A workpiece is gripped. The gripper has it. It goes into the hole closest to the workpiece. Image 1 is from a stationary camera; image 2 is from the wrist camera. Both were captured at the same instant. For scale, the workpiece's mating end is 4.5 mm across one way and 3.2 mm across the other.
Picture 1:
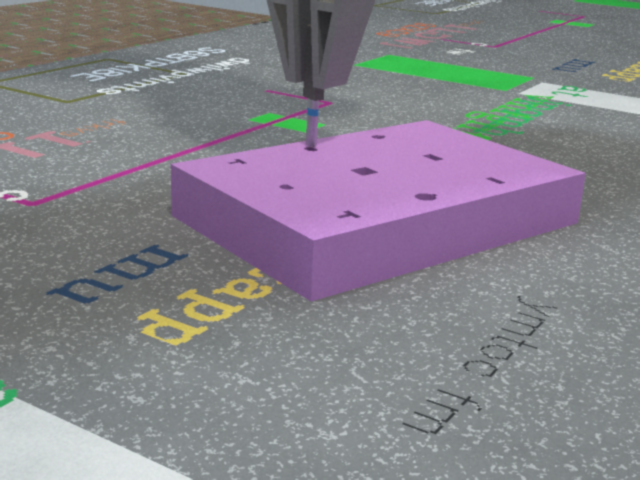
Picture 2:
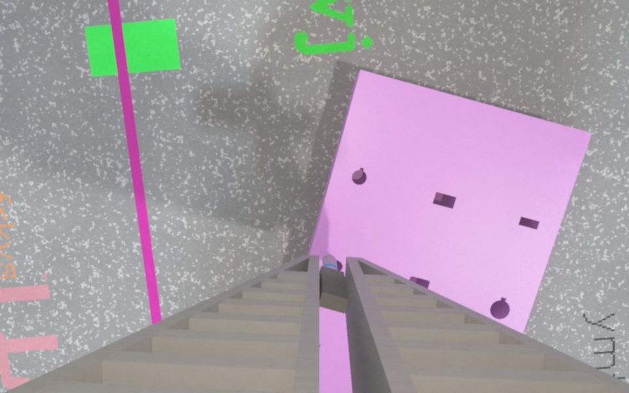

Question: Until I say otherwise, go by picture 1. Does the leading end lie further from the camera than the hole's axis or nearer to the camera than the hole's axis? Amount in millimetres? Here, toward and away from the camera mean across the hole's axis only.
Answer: further, 2.6 mm
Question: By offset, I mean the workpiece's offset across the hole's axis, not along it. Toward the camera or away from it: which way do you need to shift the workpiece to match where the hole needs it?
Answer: Toward
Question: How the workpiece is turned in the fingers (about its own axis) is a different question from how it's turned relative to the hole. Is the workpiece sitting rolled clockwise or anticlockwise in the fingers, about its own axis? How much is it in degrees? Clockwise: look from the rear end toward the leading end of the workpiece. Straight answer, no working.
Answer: clockwise, 13.8°
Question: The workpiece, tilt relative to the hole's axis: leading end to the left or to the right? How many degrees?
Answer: left, 0.4°
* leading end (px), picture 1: (311,144)
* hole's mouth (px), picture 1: (310,148)
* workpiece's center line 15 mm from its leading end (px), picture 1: (313,99)
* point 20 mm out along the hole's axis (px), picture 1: (313,87)
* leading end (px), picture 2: (329,259)
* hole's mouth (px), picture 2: (334,265)
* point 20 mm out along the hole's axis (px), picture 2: (336,286)
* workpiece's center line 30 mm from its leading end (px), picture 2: (332,291)
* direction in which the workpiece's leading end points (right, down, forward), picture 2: [0.00, -0.14, 0.99]
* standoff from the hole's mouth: 0.6 mm
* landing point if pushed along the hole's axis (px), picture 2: (329,259)
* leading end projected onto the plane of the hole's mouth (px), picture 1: (311,146)
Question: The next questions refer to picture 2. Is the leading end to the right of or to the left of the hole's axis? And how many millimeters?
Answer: left, 1.4 mm
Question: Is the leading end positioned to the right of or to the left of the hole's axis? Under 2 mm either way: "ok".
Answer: ok
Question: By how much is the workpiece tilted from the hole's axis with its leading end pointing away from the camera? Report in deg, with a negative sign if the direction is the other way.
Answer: -0.2
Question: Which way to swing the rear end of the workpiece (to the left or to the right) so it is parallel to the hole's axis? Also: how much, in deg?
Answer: left, 0.6°
